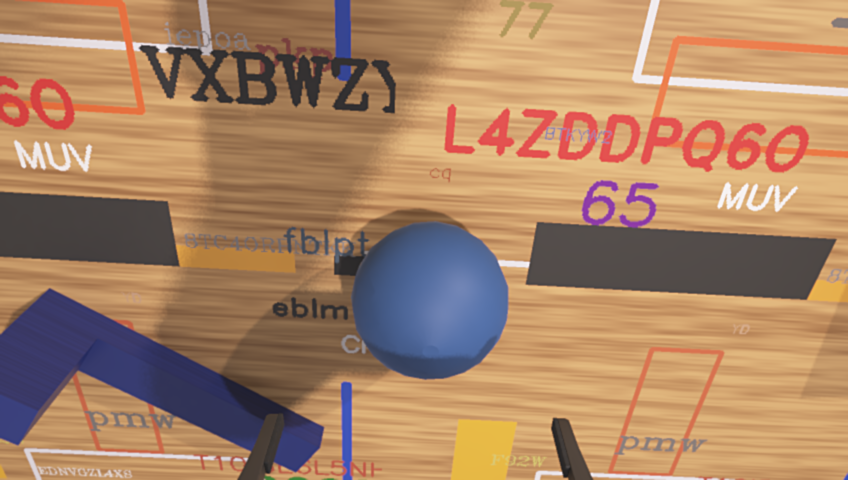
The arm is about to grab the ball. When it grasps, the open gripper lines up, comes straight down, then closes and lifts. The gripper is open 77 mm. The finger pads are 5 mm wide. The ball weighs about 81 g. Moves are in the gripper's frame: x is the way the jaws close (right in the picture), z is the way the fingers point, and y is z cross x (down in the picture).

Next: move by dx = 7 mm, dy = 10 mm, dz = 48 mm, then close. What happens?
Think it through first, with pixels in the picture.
Open fingertips: [335, 338] and [542, 341]
Their height above the table: 55 mm
Way in: clear.
The fingers overlap it by 8 mm from their tips.
They meet a corner or a slope.
That's too steep for friction to hold.
Answer: It slips out of the fingers as they lift.
